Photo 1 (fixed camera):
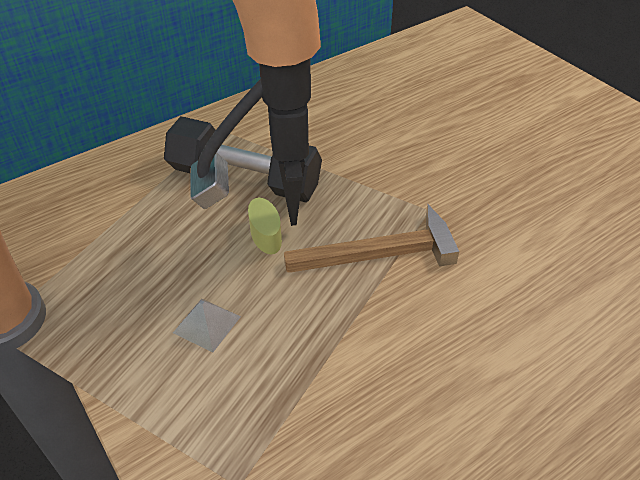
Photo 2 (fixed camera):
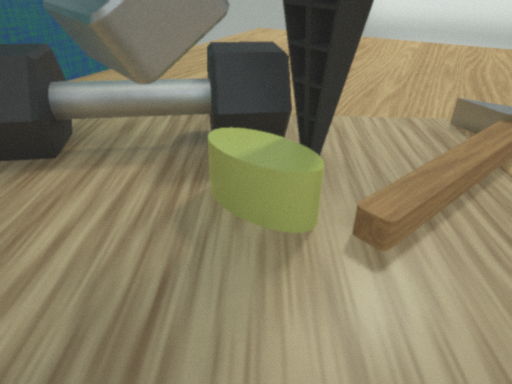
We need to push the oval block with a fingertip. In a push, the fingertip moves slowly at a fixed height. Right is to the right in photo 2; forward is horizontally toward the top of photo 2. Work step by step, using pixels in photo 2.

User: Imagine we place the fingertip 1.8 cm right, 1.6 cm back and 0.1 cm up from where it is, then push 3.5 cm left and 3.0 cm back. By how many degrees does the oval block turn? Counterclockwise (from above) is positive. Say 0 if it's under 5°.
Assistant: Center of mass: (261, 176)
Path: (347, 176) to (286, 205)
Looking along the push, its line passes 2.6 cm left of the center of mass.
Pushing on the left turns it clockwise.
Answer: -37
